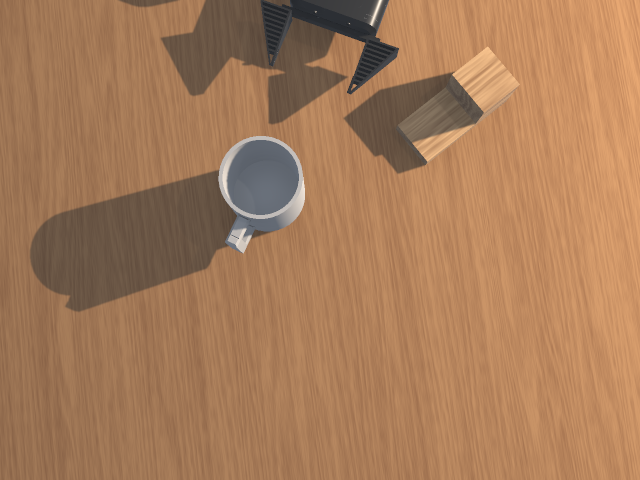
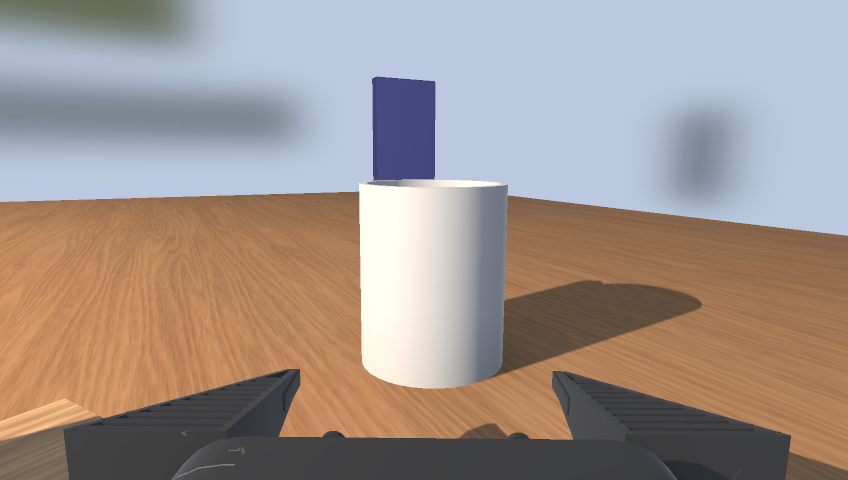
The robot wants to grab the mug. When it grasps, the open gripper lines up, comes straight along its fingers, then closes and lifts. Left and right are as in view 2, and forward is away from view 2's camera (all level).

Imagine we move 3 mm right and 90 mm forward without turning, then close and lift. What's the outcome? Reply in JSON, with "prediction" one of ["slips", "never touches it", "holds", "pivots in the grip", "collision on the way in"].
{"prediction": "slips"}

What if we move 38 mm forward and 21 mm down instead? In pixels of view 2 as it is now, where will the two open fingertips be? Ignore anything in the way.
[326, 386] and [524, 388]
